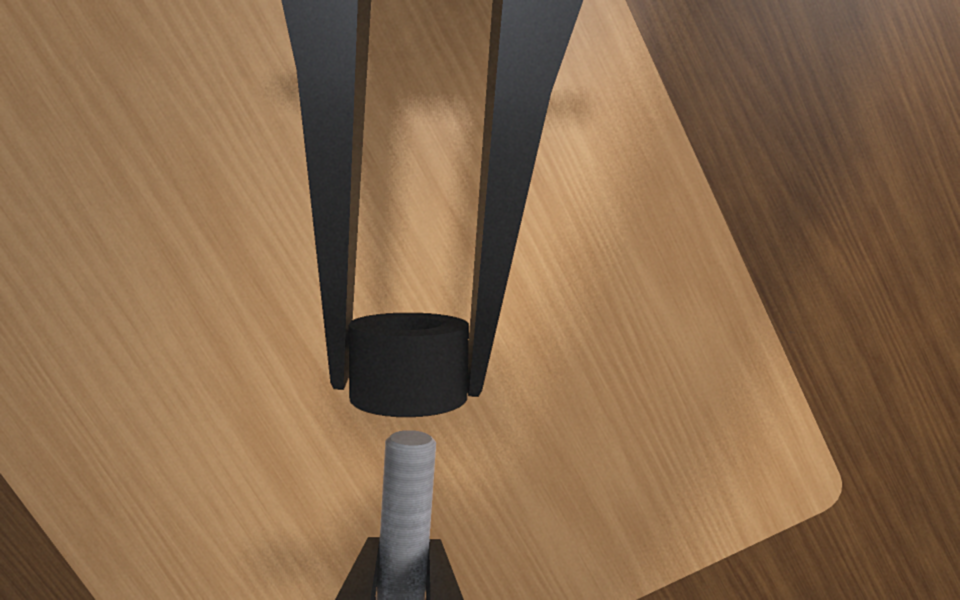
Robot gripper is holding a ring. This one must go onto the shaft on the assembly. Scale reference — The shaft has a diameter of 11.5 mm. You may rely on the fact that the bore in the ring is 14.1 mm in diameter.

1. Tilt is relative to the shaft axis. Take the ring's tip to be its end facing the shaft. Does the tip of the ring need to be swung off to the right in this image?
No.
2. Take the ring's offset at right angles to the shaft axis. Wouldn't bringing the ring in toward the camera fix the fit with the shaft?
No
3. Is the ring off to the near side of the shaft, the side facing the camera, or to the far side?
near
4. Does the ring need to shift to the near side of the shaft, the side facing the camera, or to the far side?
far
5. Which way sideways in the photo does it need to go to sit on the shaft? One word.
right
